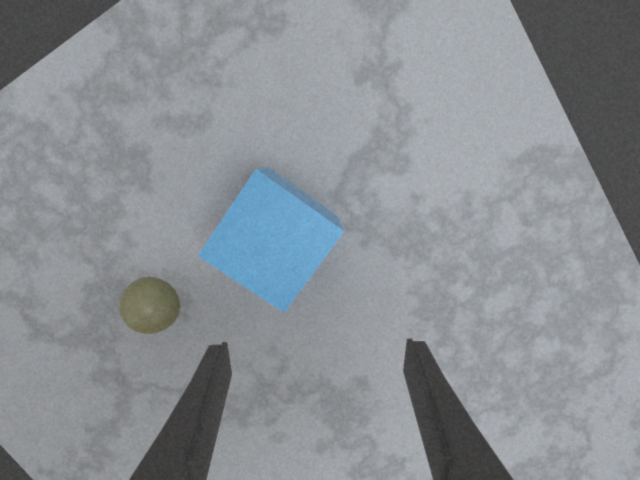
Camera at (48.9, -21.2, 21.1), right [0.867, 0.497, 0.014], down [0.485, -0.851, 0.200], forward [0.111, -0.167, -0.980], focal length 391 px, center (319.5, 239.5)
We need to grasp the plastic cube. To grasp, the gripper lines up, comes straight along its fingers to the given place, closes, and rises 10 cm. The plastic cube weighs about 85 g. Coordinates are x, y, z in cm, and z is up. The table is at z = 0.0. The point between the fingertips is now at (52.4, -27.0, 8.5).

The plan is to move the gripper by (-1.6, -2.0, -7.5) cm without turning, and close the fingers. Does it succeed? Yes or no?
No

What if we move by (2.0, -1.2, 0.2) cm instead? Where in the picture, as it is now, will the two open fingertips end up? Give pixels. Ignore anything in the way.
(264, 411) and (434, 408)

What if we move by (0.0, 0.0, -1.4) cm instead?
(238, 339) and (396, 336)

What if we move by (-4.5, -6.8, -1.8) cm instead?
(65, 417) and (214, 414)

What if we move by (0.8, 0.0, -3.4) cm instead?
(262, 326) and (401, 324)

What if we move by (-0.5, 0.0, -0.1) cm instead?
(217, 349) and (391, 346)

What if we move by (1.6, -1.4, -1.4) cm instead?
(256, 388) and (411, 385)

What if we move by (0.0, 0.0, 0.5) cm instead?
(227, 365) and (407, 361)

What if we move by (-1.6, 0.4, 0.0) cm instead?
(192, 326) and (370, 323)
